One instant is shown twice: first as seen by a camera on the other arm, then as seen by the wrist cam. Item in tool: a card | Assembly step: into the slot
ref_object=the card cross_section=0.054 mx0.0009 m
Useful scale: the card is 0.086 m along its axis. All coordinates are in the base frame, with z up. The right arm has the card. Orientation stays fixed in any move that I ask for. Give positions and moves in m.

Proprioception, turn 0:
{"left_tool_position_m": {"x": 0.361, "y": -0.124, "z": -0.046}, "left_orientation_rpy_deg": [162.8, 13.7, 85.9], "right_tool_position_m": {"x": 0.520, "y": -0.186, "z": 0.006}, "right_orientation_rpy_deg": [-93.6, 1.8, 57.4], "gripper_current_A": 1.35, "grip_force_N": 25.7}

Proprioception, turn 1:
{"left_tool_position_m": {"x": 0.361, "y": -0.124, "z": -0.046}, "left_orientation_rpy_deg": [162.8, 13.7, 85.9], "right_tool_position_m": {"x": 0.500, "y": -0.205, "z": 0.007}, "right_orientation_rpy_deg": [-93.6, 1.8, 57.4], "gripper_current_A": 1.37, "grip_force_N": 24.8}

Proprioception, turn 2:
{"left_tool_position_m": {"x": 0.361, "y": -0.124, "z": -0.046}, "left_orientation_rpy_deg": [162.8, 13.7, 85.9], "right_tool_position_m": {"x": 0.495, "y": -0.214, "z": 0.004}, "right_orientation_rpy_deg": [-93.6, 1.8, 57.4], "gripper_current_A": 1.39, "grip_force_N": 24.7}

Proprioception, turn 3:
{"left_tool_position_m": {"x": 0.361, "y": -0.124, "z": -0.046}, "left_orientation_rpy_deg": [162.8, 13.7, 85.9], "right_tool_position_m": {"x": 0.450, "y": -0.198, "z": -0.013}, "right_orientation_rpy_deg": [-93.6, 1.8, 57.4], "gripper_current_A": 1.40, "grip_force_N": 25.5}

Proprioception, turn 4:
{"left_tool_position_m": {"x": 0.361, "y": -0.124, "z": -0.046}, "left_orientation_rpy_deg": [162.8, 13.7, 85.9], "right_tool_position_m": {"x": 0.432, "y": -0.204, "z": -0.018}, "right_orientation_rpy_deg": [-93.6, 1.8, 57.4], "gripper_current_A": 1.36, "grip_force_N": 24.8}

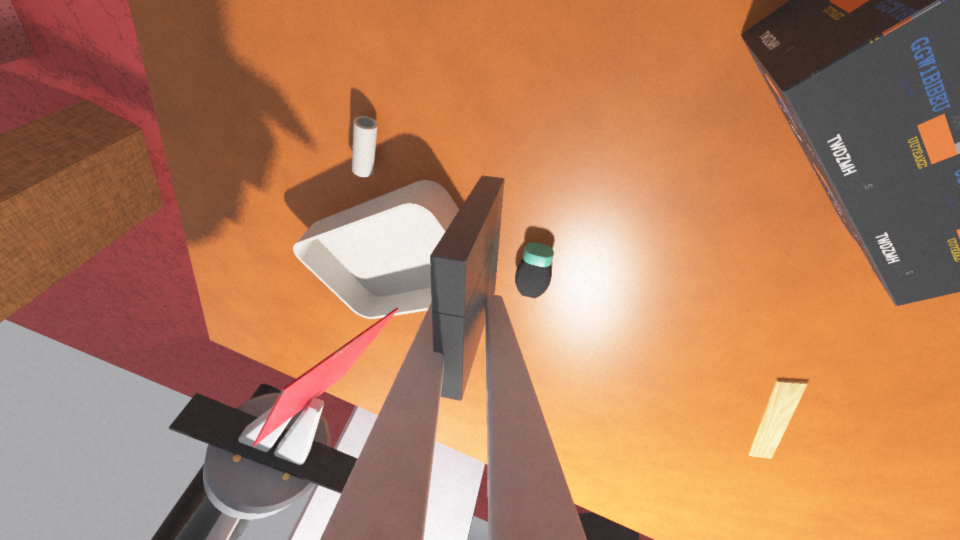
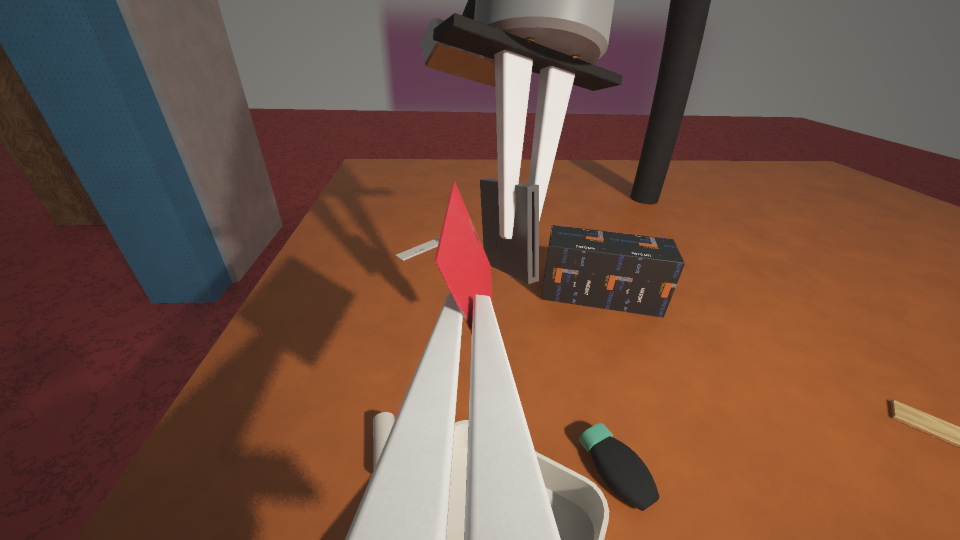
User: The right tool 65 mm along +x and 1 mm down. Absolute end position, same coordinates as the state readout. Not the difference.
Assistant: {"x": 0.497, "y": -0.204, "z": -0.019}
